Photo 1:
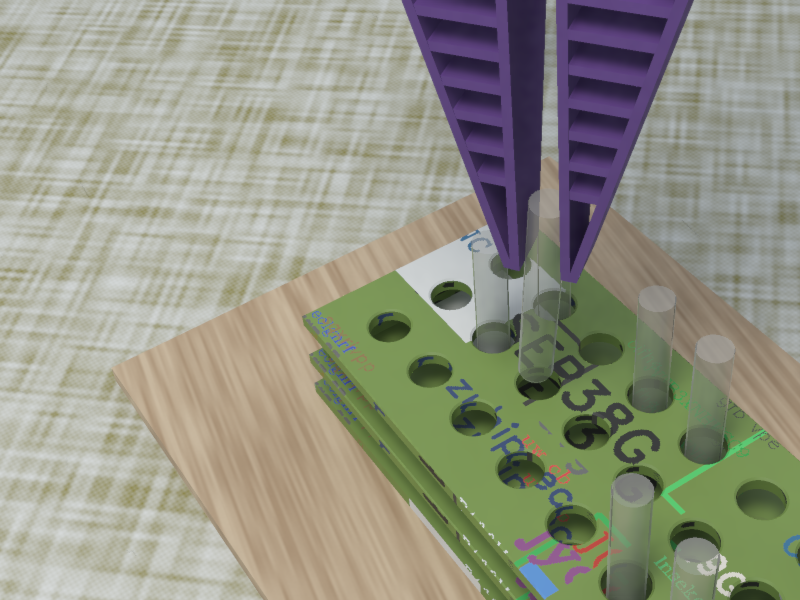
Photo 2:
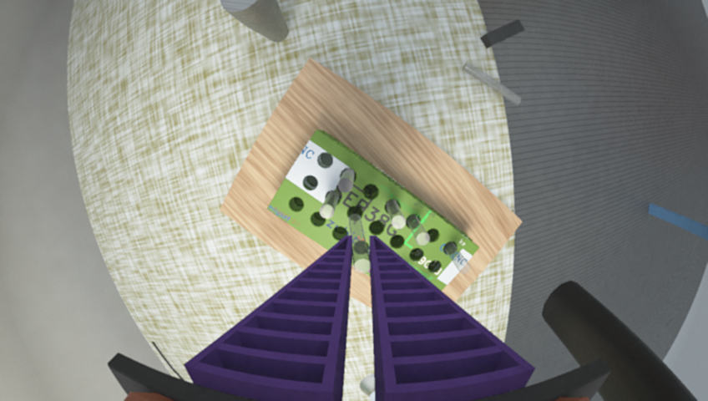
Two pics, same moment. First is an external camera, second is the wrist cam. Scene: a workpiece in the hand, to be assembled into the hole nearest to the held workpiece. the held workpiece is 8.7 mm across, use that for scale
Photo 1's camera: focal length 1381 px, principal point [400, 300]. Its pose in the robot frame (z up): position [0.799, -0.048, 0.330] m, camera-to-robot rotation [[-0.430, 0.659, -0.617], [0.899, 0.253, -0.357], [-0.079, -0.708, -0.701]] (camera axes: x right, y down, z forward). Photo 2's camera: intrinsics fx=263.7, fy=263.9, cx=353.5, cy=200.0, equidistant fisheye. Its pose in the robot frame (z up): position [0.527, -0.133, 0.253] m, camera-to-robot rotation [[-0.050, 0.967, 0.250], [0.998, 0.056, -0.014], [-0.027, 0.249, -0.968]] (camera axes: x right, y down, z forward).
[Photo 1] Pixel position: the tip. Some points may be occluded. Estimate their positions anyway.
[535, 369]
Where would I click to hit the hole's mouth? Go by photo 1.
[538, 381]
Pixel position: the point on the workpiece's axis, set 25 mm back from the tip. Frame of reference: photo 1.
[540, 306]
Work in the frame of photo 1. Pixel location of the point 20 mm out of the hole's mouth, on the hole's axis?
[537, 326]
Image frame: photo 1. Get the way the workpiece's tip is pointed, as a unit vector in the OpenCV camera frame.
[0.03, 0.63, 0.78]
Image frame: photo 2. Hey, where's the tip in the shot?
[354, 218]
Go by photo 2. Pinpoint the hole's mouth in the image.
[354, 213]
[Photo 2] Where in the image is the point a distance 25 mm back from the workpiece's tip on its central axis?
[357, 234]
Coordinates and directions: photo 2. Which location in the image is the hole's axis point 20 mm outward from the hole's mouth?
[354, 222]
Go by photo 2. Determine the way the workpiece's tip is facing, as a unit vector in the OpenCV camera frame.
[-0.06, -0.33, 0.94]
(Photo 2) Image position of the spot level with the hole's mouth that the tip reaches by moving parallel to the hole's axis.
[354, 216]
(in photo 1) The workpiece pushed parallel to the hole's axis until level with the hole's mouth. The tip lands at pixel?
[535, 387]
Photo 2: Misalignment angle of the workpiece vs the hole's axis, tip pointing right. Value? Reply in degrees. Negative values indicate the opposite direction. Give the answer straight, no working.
-5
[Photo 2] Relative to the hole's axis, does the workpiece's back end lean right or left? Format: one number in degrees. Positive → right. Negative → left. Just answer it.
5
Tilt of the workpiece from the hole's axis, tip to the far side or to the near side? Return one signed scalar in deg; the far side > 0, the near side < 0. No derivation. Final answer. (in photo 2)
-5
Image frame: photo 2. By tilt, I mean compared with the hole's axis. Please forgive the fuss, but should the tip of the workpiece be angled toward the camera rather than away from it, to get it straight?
No
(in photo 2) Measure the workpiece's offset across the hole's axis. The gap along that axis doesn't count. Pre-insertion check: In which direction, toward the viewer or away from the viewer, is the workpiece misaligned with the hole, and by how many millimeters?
Away from the viewer, 2.1 mm
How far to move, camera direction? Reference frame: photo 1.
1.9 mm away from the camera.
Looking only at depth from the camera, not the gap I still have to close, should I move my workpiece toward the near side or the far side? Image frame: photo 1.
Toward the far side.
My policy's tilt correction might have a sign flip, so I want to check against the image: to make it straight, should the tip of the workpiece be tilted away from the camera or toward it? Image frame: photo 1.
The tip should be tilted toward the camera.
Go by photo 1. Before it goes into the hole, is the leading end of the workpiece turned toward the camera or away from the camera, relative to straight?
away
